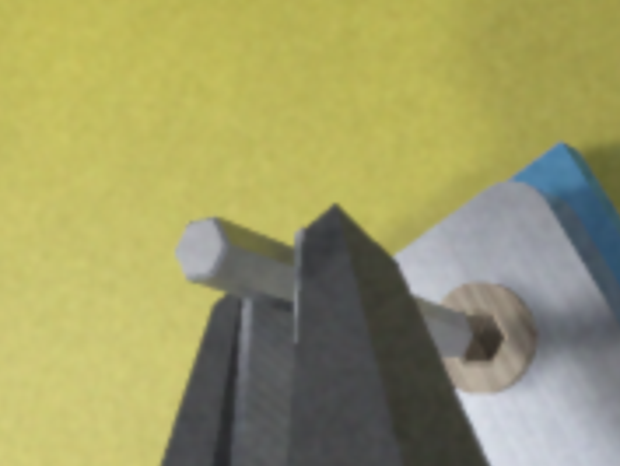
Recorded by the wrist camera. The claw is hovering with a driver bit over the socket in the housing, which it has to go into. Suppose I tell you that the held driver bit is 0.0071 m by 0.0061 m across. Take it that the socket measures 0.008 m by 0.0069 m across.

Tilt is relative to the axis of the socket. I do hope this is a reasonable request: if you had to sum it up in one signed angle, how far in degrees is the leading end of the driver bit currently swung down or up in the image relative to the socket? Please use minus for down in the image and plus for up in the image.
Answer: -6°
